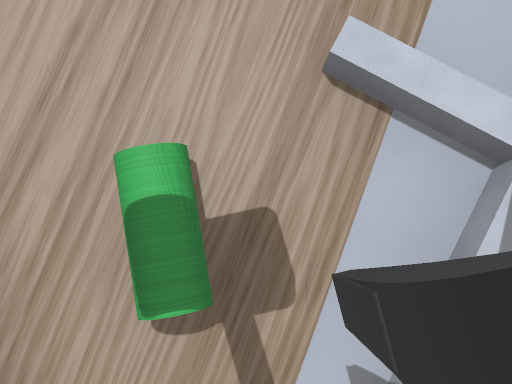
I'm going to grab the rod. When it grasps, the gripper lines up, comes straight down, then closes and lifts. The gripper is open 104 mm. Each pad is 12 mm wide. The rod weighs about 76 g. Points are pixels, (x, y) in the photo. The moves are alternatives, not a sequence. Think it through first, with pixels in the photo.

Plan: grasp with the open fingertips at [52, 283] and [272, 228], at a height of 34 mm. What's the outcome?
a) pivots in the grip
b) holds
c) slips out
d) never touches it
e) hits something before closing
Way in: clear.
The fingers overlap it by 3 mm from their tips.
They meet a corner or a slope.
That's too steep for friction to hold.
Answer: c

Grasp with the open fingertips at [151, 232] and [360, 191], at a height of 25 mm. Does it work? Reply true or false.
Way in: a finger hits the rod at [148, 245].
Answer: false
